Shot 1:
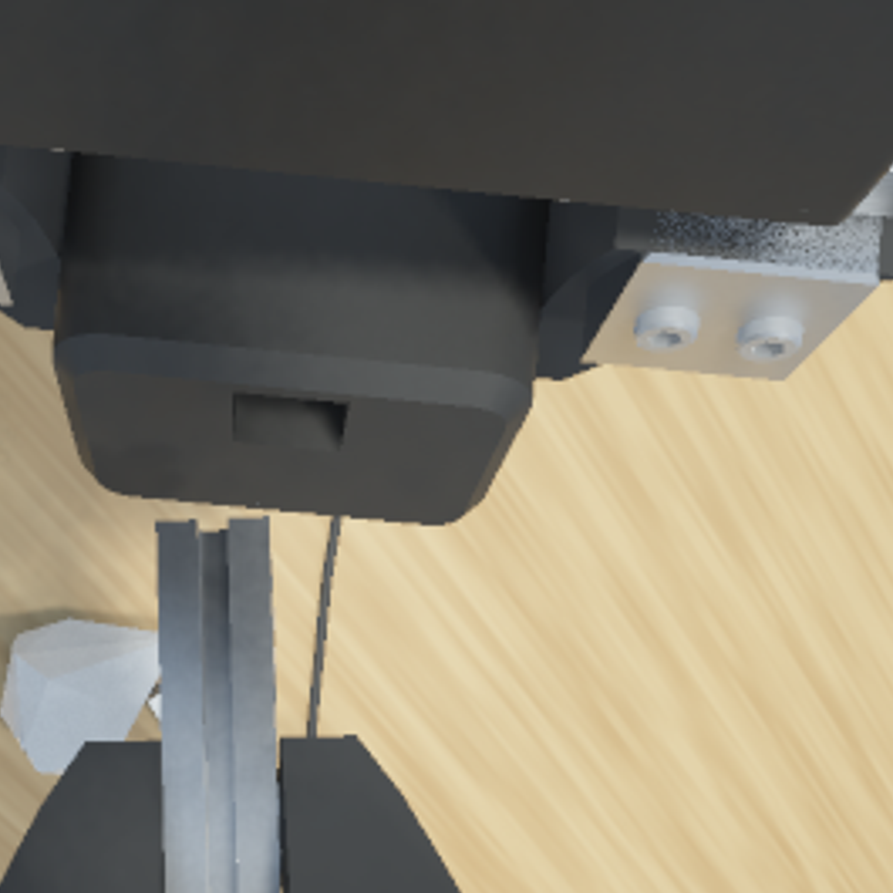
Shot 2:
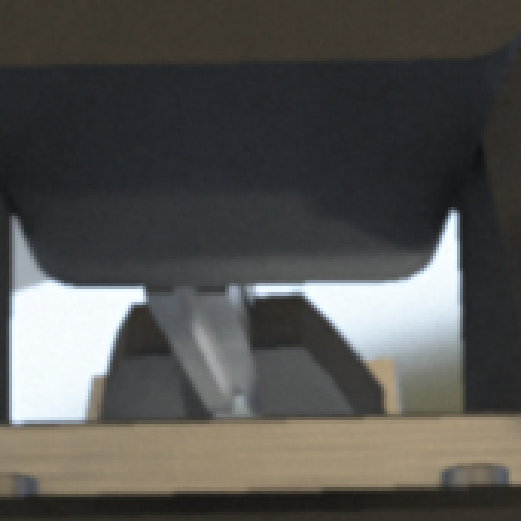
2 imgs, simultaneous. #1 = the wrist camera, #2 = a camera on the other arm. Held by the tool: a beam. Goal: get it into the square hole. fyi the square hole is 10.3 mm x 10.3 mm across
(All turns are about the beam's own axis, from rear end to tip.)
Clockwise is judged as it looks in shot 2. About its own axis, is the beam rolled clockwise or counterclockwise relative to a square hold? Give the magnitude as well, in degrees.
clockwise, 4°
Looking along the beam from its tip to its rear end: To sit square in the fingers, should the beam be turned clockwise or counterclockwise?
counterclockwise
